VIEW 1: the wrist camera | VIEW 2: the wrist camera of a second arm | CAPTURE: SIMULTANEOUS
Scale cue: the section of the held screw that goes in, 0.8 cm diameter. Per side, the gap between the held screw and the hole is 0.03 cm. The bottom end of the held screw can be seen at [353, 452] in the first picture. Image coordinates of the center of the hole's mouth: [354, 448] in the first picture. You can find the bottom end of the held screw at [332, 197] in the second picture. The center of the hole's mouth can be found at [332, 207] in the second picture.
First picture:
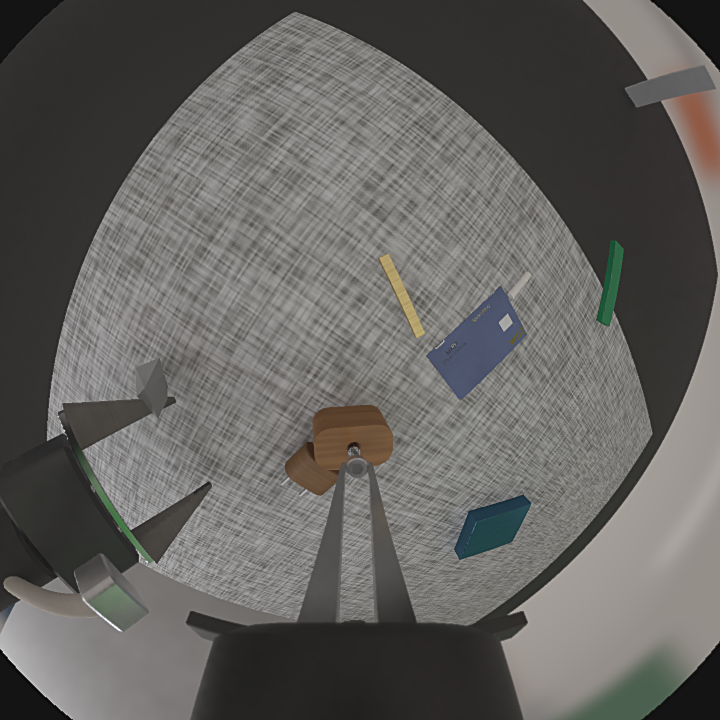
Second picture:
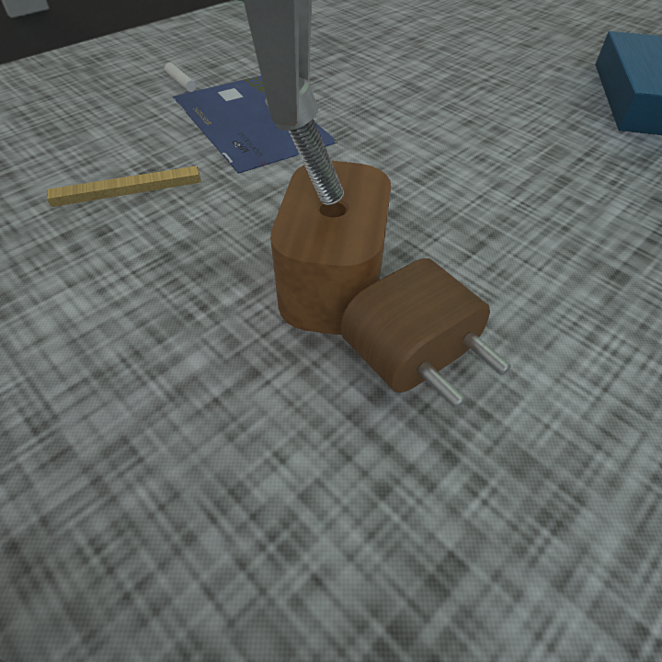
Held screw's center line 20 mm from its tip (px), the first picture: [355, 460]
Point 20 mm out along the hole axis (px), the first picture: [359, 465]
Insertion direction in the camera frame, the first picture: [-0.17, -0.27, 0.95]
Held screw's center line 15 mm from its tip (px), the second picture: [315, 157]
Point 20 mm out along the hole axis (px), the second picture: [333, 150]
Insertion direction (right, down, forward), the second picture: [-0.02, 0.63, 0.77]
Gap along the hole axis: 5 mm
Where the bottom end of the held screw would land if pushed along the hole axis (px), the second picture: [332, 209]
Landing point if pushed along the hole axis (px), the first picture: [352, 448]
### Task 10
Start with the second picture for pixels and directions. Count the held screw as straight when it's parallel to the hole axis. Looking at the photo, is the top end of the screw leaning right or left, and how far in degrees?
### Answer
Left, 20°
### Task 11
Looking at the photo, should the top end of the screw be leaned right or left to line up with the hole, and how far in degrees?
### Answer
Right, 20°
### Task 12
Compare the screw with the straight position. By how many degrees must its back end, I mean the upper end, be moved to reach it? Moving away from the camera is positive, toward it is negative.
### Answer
+3°
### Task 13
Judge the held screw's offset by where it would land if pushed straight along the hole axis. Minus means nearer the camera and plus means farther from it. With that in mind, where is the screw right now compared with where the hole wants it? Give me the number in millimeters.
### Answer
-1 mm
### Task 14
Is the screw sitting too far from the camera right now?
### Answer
No
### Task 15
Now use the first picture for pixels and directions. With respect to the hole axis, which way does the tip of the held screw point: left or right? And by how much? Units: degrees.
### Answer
1° right
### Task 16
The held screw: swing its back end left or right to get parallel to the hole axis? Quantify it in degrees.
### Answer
1° right
